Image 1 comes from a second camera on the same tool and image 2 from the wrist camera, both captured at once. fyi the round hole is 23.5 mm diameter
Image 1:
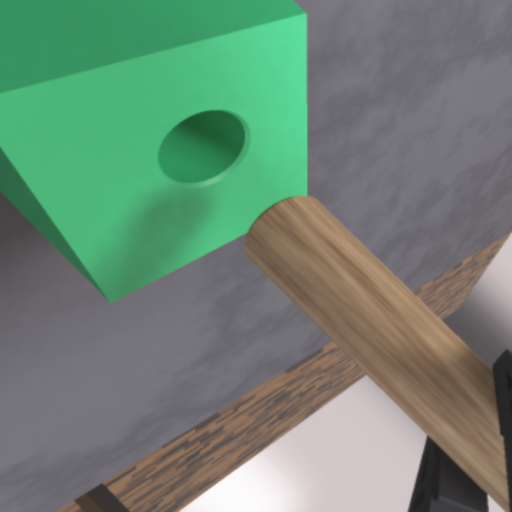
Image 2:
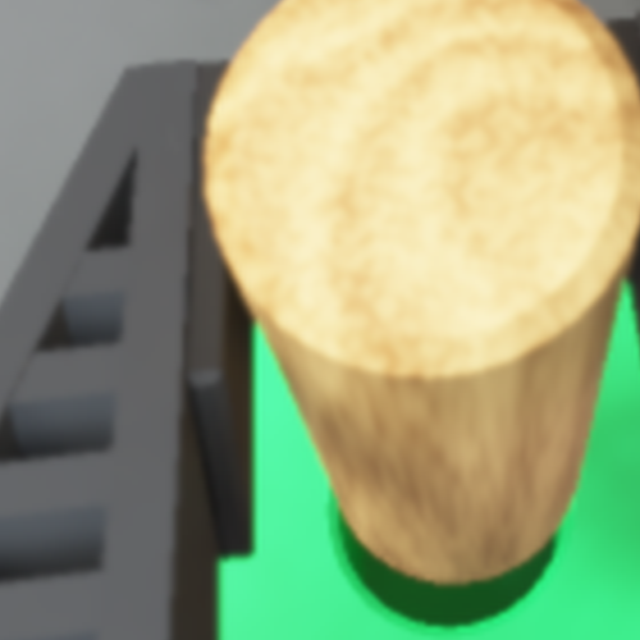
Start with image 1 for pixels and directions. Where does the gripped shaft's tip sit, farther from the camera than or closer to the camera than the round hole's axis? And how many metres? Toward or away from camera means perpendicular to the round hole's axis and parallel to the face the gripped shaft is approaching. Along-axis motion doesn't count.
Farther, 0.0012 m

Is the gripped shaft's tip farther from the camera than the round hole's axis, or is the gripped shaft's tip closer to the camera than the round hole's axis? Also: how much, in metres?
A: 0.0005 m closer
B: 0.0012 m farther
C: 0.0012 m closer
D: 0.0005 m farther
B

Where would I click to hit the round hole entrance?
(206, 150)

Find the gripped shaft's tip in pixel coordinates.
(280, 225)

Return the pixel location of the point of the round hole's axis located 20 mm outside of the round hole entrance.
(259, 202)

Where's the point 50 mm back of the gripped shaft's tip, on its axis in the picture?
(414, 357)

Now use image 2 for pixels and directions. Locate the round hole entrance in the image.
(451, 504)

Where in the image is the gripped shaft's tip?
(457, 451)

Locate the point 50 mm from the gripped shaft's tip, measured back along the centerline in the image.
(446, 334)

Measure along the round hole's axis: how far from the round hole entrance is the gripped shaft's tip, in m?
0.0278 m

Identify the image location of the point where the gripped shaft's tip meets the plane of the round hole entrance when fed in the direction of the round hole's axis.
(461, 496)

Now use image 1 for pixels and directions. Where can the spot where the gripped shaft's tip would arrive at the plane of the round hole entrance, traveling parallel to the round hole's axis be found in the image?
(207, 154)
